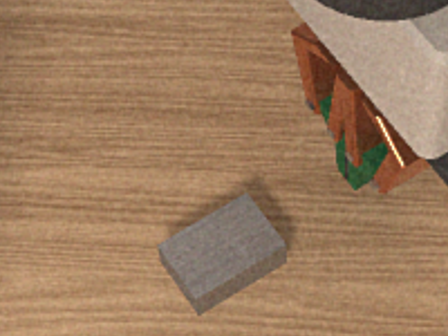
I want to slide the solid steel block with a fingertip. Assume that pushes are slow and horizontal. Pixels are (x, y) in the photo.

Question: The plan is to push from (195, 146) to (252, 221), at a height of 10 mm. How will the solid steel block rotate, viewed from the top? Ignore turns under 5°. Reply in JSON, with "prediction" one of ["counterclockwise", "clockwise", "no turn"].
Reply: {"prediction": "clockwise"}
